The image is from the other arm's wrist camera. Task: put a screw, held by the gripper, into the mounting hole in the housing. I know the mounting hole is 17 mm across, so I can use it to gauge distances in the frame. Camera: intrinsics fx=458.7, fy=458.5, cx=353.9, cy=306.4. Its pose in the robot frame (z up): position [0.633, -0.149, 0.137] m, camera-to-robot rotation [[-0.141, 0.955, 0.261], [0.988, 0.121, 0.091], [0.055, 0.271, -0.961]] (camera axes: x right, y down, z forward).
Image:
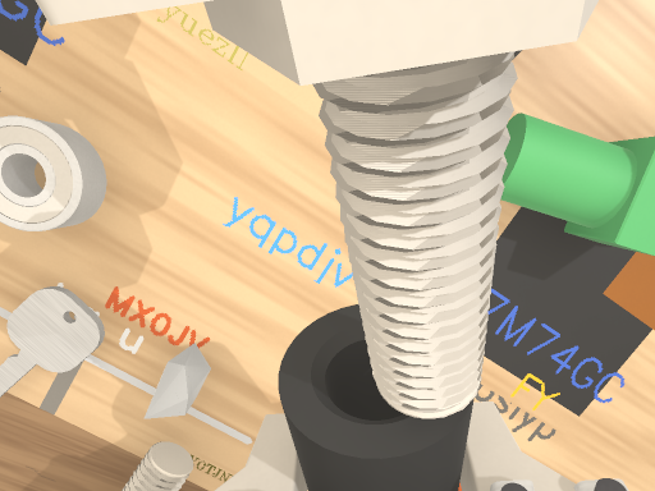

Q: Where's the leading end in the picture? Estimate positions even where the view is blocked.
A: [426, 373]

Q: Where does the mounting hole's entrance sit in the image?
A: [375, 368]

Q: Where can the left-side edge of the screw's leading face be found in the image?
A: [378, 374]

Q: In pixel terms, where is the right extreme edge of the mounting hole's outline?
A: [428, 368]

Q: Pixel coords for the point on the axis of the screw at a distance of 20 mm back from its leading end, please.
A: [422, 277]

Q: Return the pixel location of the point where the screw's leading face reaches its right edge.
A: [477, 371]

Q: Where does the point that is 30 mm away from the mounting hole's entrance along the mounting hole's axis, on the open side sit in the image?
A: [364, 203]

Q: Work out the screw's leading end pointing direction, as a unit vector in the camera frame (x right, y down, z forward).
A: [0.14, 0.66, 0.74]

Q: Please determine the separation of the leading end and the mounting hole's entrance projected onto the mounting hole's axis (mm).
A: 4

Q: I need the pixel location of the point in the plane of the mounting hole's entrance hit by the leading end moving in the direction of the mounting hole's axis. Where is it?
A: [426, 388]

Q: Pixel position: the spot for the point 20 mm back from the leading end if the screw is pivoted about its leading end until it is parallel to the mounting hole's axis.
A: [432, 266]

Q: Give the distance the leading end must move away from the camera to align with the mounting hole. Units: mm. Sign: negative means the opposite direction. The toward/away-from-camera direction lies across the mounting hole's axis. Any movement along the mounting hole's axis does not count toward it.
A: 4

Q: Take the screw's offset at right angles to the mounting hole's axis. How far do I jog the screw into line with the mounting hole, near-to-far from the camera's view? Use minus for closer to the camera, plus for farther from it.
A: +4 mm

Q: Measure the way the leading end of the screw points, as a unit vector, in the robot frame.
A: [0.80, 0.29, -0.52]

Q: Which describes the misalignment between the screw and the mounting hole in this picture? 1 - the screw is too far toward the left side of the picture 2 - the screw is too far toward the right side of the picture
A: 2

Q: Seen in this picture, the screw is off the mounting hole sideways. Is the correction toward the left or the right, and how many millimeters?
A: Toward the left, 8 mm

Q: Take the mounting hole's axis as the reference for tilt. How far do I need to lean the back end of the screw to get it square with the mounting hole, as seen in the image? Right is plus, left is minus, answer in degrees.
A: 3.6°

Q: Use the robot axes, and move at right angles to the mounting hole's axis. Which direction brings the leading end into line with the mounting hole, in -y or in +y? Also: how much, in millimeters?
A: 7 mm -y

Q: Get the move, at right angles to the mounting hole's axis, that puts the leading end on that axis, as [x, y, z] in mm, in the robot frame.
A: [-0.4, -7.5, -4.6]

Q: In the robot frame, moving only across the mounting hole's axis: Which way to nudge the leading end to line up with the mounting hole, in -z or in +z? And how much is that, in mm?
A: 5 mm -z

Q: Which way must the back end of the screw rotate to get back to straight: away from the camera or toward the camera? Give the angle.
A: Away from the camera, 5.6°

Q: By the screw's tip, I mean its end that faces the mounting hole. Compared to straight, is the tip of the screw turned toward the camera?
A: No
